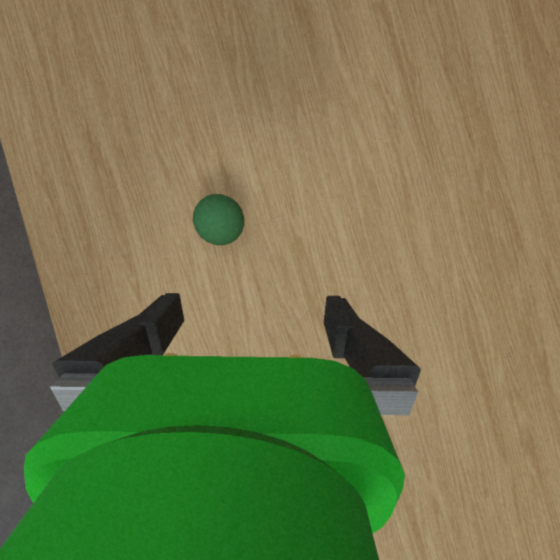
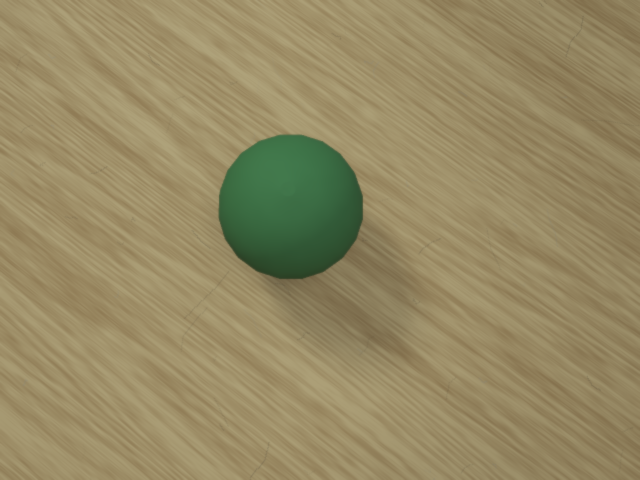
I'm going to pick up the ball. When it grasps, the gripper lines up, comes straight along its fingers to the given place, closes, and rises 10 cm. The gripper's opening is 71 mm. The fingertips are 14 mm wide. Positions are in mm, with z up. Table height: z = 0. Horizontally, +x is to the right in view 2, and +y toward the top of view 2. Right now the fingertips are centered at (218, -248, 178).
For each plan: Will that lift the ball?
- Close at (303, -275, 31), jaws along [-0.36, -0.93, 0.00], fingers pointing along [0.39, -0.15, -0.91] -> Yes
